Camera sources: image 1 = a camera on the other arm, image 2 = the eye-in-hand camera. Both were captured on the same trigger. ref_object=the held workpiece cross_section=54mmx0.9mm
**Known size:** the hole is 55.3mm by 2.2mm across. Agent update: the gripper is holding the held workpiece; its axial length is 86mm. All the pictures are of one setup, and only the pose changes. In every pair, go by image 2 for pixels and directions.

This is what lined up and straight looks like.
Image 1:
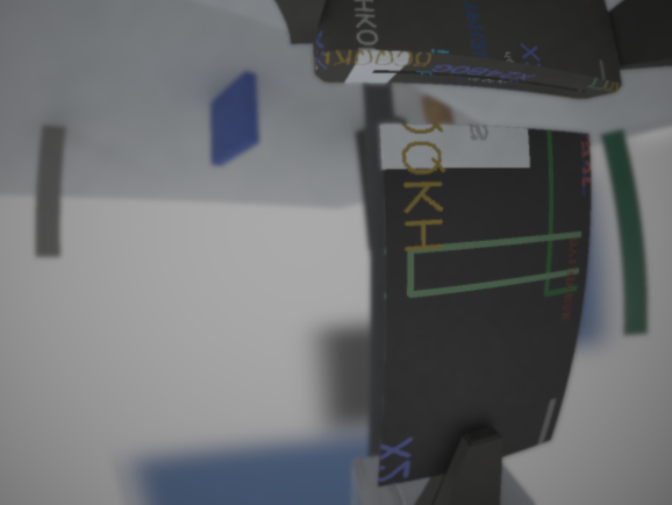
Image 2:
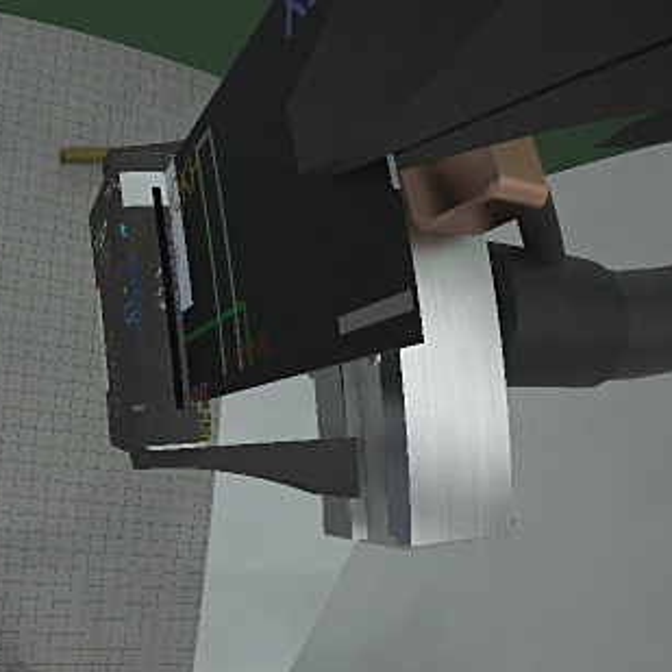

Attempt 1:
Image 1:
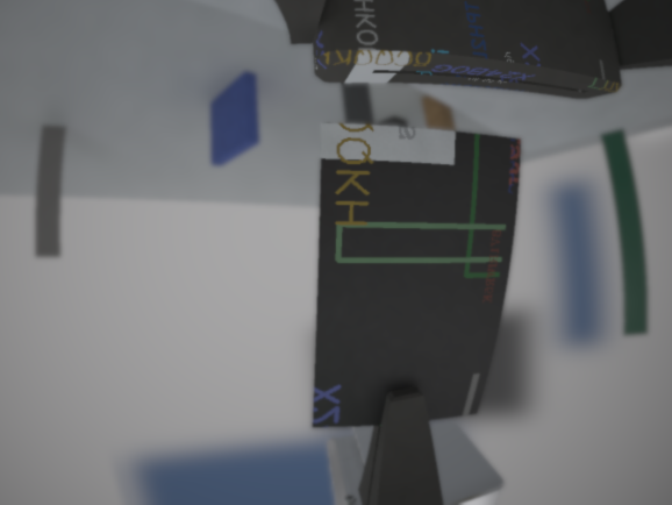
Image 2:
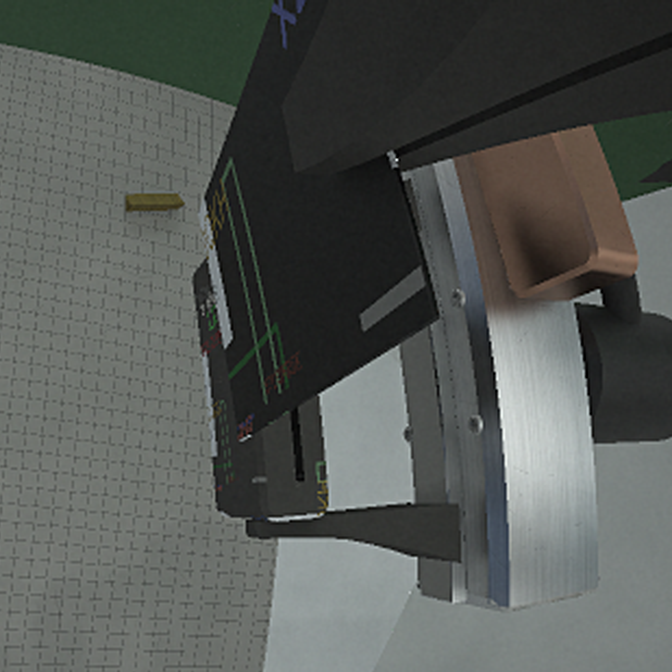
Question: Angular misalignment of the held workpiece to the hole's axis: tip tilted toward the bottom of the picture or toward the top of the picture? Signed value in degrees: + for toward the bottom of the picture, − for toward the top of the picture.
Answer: 4

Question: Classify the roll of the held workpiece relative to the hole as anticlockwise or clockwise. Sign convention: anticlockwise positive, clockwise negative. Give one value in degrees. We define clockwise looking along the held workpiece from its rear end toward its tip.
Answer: 2

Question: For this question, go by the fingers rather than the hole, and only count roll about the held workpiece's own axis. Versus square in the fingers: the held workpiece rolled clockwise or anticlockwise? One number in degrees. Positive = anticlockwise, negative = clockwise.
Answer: 1

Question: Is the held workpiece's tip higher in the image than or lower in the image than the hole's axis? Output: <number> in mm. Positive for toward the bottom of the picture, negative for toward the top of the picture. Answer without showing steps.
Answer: -7.5
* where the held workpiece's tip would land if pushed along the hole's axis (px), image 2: (211, 330)

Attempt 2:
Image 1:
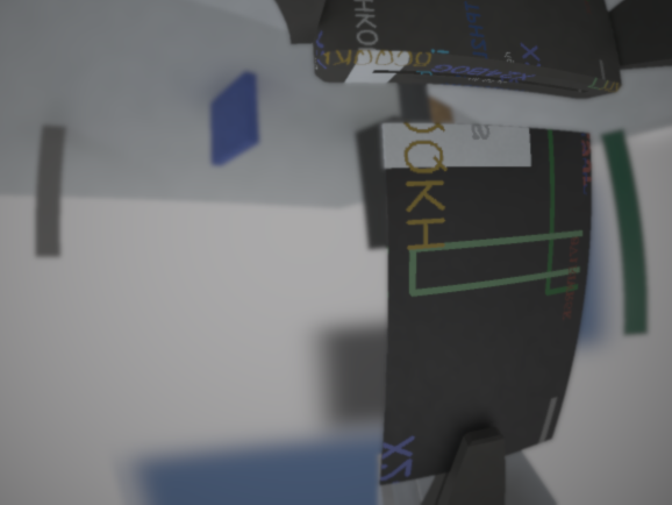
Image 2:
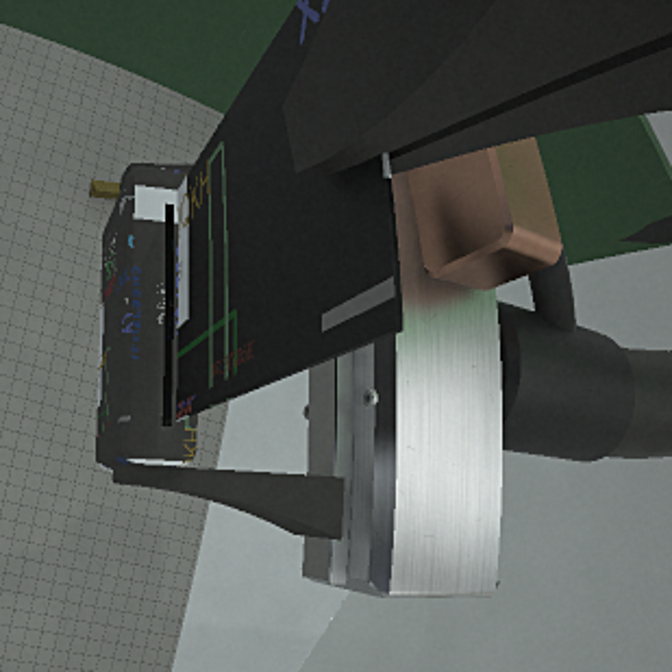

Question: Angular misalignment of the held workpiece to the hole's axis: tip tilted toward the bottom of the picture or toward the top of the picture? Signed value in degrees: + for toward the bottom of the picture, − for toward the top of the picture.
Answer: 0

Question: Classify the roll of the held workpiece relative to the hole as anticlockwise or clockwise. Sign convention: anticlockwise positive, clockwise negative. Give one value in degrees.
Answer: 0

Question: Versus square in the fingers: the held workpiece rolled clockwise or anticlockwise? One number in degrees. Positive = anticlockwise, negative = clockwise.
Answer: -7

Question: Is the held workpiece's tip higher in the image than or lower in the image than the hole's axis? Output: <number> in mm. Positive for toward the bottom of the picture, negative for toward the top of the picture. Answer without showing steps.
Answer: 0.5
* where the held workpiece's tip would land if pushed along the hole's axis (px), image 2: (168, 311)
